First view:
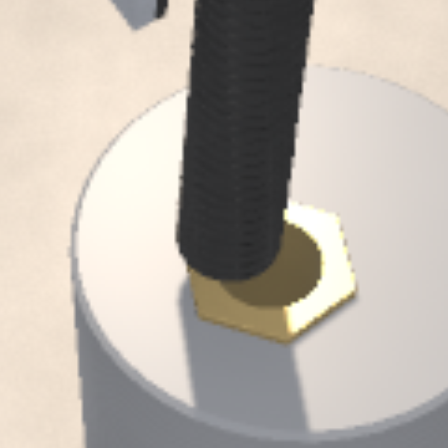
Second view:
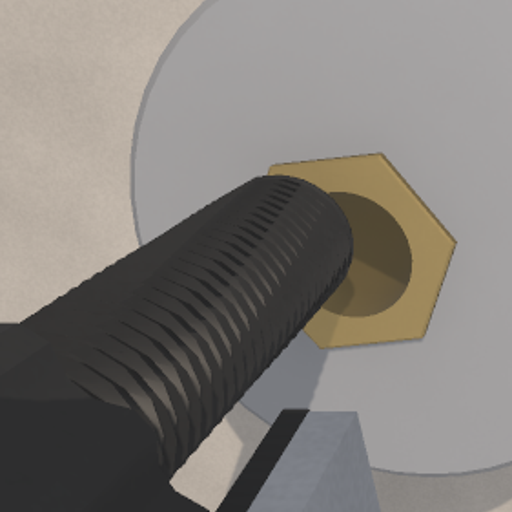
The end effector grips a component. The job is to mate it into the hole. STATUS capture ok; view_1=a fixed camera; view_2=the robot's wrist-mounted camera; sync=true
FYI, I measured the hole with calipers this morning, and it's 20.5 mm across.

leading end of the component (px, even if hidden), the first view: [228, 241]
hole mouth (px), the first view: [269, 262]
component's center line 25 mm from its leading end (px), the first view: [237, 158]
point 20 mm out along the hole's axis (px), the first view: [271, 199]
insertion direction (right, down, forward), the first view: [-0.01, 0.54, 0.84]
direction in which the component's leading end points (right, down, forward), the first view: [-0.06, 0.56, 0.83]
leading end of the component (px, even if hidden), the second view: [290, 237]
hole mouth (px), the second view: [348, 256]
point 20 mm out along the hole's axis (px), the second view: [306, 290]
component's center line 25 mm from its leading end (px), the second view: [235, 284]
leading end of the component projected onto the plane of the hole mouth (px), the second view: [304, 228]
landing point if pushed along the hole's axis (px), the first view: [228, 261]

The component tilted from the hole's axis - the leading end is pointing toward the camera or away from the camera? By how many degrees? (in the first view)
1° toward

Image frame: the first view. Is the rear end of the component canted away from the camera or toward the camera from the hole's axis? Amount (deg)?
1° away

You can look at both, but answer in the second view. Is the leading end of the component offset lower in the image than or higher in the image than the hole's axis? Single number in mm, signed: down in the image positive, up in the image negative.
-5

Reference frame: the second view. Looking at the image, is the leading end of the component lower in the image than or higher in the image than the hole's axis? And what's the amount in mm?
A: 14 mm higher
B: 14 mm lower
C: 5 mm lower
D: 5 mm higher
D
